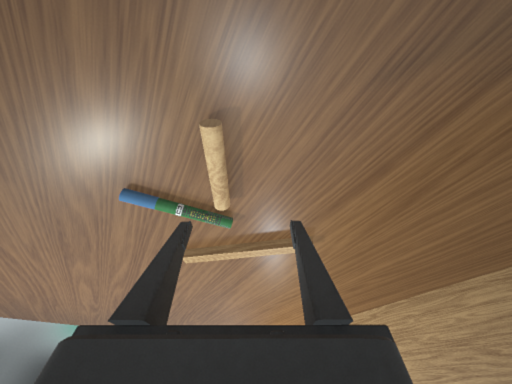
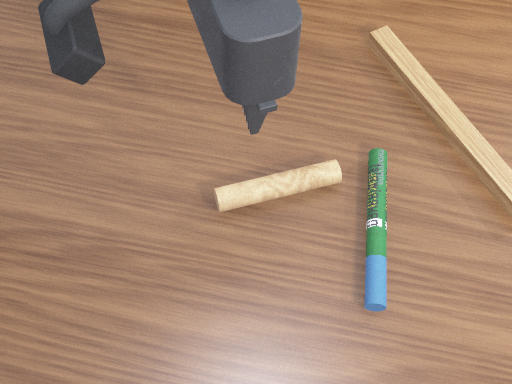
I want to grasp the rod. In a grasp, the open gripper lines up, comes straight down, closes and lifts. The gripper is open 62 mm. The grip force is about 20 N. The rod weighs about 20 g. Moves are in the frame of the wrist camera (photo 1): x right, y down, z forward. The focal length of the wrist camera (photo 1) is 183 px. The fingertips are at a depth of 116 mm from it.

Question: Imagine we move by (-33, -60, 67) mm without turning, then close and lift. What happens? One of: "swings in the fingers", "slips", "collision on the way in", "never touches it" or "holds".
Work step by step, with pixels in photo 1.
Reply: Open fingertips: (182, 151) and (244, 150)
Their height above the table: 10 mm
Way in: clear.
The fingers overlap it by 10 mm from their tips.
Width at the pads: 19 mm
Once gripped, the pads press on it head-on.
Weight: about 20 g
Center of mass: (217, 171), 24 mm horizontally from the middle of where it's gripped
The pads can hold that.
Answer: holds
